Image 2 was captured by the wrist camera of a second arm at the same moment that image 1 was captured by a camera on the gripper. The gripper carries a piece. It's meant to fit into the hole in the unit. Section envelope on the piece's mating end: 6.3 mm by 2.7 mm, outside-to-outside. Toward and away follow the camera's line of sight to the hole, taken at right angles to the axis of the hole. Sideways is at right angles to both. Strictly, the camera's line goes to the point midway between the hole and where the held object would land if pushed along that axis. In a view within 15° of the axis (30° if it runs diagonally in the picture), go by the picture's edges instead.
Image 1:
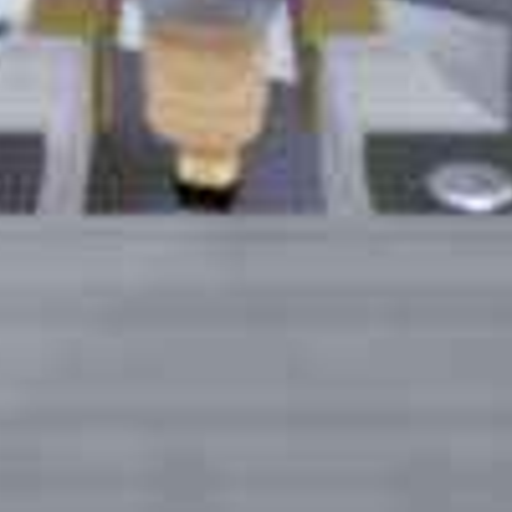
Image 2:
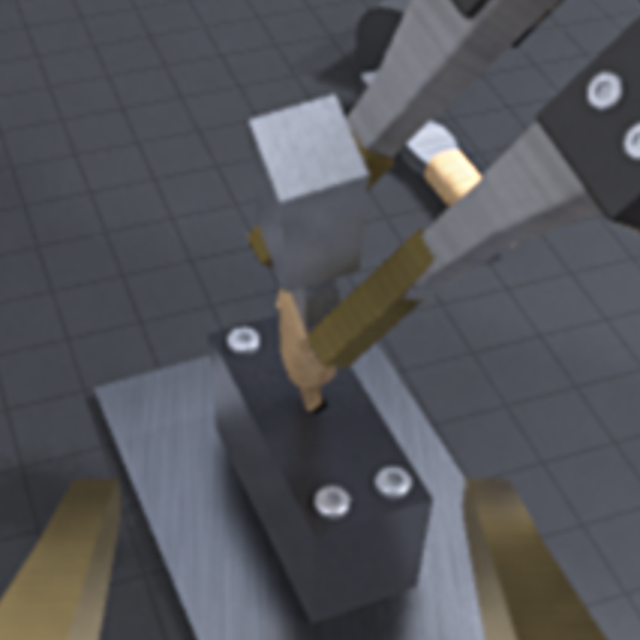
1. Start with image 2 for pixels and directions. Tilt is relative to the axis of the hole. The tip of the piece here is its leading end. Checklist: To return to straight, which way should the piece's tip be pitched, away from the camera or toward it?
The tip should be pitched 20° toward the camera.
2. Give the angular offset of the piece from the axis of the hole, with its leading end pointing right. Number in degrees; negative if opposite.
1
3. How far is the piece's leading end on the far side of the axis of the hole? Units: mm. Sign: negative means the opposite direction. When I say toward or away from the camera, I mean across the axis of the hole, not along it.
-1.5
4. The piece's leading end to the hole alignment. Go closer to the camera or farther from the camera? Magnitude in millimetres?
1.5 mm farther
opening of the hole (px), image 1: (206, 191)
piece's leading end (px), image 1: (205, 169)
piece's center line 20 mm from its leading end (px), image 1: (205, 83)
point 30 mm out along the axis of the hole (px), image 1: (310, 129)
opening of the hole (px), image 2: (314, 398)
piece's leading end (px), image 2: (309, 395)
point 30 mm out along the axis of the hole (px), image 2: (318, 275)
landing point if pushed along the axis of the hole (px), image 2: (309, 404)
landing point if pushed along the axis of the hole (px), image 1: (198, 174)
